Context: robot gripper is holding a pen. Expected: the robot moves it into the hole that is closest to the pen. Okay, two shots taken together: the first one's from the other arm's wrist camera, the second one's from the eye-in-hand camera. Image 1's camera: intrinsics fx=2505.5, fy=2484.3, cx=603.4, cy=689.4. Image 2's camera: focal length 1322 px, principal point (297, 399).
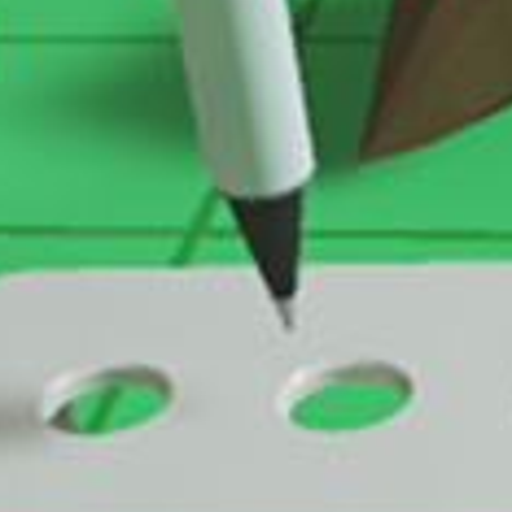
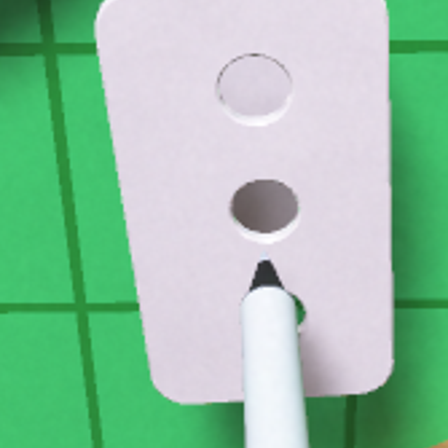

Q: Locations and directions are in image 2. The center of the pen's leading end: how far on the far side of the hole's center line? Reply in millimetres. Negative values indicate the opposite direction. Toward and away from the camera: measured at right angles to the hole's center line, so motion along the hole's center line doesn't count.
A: 3.5

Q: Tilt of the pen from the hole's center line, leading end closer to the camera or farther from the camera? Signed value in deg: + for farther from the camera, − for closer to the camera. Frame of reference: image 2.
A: 0

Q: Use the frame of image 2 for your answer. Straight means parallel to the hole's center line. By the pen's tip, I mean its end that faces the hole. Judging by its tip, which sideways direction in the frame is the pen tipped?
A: Left
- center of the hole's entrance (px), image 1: (345, 394)
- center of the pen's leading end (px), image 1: (290, 330)
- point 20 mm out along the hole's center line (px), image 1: (309, 161)
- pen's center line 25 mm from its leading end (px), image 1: (233, 27)
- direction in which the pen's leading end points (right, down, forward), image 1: [0.08, 0.75, 0.66]
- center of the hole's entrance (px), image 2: (264, 211)
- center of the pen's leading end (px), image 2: (264, 253)
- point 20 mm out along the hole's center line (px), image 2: (265, 290)
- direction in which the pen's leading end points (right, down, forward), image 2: [-0.06, -0.64, 0.77]
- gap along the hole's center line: 5.7 mm
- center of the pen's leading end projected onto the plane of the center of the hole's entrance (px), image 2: (264, 232)
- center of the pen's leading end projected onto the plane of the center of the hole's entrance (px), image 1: (301, 392)
